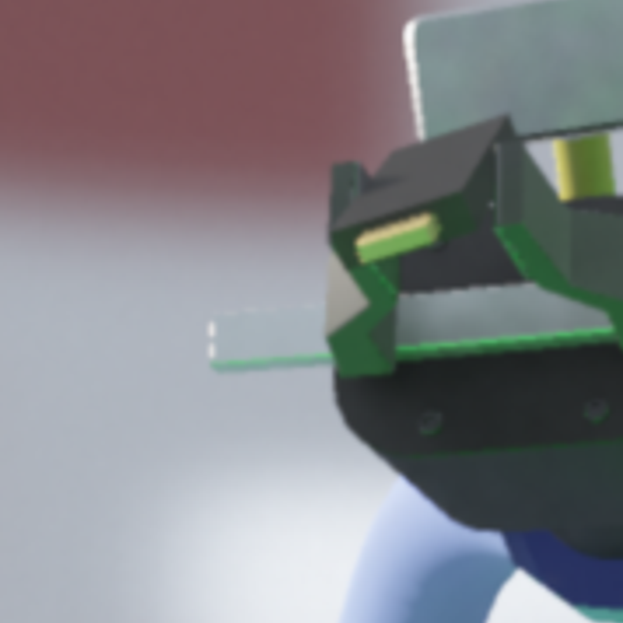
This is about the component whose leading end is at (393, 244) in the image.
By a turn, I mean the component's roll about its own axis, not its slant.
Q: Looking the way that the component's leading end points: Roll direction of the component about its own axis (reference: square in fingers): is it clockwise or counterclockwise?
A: Clockwise
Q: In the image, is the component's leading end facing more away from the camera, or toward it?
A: Toward
